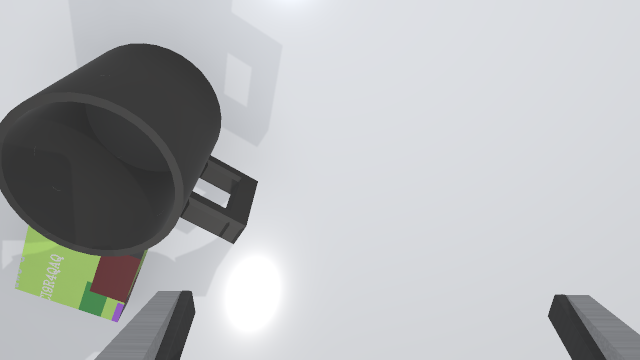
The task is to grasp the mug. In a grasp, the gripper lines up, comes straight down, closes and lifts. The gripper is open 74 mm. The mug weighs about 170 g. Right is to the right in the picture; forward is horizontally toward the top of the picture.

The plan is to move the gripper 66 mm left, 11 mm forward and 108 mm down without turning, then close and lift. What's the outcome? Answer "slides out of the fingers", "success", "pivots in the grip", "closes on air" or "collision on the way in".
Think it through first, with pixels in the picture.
Open fingertips: (92, 87) and (276, 88)
Their height above the table: 53 mm
Way in: a finger hits the mug at (64, 102).
Answer: collision on the way in

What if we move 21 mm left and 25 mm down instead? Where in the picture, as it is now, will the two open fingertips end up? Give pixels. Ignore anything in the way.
(136, 230) and (425, 232)

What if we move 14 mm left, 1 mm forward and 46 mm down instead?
(183, 185) and (435, 187)

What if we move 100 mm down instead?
(256, 120) and (443, 122)
